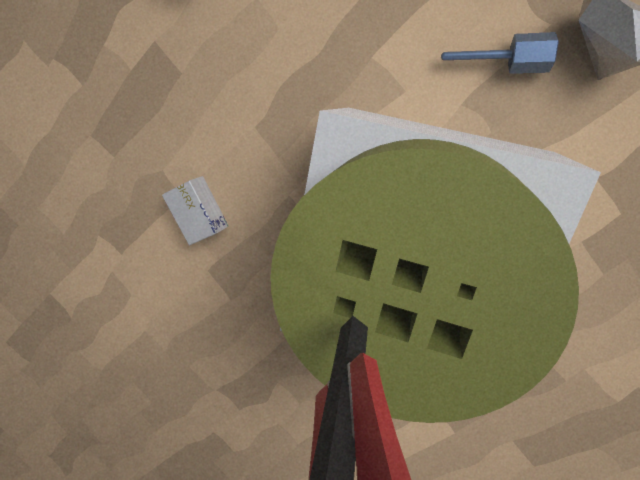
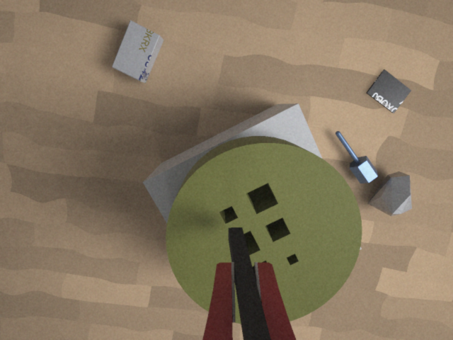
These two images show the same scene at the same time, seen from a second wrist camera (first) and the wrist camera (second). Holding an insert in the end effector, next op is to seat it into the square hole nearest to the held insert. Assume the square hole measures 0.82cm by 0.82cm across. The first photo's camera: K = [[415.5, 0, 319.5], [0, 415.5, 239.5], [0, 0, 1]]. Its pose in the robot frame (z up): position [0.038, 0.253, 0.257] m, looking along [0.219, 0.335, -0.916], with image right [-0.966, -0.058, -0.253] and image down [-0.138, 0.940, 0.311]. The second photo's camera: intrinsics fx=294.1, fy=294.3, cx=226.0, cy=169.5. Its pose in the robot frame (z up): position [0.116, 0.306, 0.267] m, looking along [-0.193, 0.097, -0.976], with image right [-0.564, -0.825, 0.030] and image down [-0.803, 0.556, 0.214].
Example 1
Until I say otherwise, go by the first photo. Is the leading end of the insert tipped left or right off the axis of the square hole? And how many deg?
6° left

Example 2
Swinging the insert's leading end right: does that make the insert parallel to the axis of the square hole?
yes

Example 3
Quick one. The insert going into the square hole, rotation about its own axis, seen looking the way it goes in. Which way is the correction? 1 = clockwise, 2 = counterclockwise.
2

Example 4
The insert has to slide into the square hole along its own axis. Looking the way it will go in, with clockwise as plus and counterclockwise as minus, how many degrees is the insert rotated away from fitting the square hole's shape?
+27°
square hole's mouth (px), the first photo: [344, 307]
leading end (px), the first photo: [354, 326]
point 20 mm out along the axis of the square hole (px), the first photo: [333, 332]
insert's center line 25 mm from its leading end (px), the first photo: [348, 367]
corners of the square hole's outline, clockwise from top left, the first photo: [337, 295], [356, 301], [352, 318], [333, 313]
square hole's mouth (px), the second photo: [228, 215]
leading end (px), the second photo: [235, 233]
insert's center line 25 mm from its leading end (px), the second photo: [240, 260]
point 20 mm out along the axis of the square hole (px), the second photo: [230, 229]
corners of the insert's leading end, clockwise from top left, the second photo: [228, 227], [242, 226], [241, 239], [228, 239]
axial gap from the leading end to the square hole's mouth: 12.4 mm
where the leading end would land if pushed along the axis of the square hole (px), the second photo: [233, 224]
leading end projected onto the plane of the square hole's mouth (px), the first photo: [359, 311]

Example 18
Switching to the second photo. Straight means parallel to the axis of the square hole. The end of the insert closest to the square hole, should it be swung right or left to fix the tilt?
It should be swung right.

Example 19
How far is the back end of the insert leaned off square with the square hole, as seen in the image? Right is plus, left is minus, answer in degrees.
2°

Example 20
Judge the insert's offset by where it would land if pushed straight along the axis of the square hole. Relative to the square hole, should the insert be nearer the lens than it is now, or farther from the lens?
Nearer
